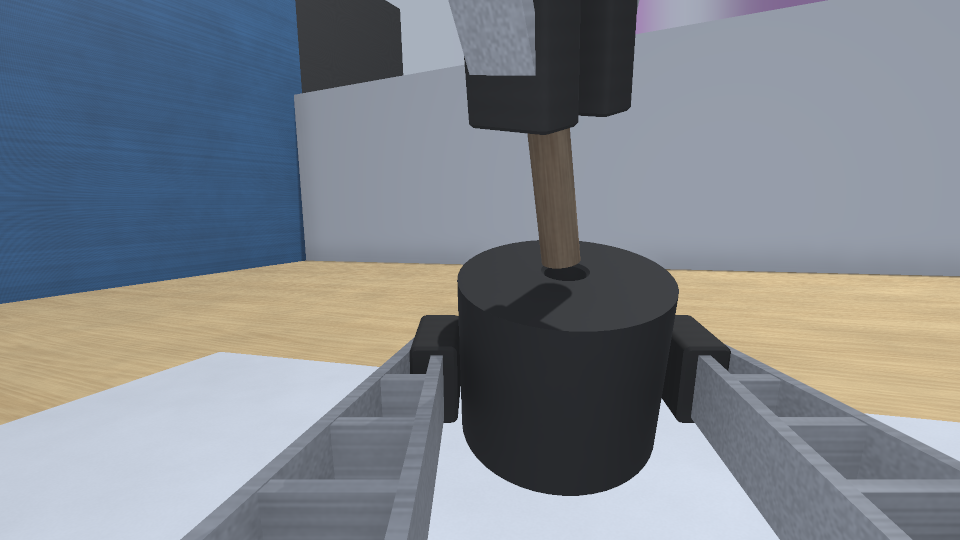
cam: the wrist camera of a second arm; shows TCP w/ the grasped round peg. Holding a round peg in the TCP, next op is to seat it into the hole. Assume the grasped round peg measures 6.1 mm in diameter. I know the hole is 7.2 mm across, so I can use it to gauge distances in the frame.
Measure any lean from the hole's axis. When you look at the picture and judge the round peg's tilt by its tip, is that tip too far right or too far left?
The tip is too far right.
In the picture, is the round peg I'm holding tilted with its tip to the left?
No
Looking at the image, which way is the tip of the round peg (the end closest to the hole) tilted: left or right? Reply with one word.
right
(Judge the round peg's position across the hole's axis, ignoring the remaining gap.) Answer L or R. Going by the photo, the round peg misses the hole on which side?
L
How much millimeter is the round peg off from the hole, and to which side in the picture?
0.8 mm to the left
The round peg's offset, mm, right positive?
-0.8 mm
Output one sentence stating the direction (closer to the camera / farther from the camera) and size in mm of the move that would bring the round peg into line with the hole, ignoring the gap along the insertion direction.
Move it 5.3 mm farther from the camera.
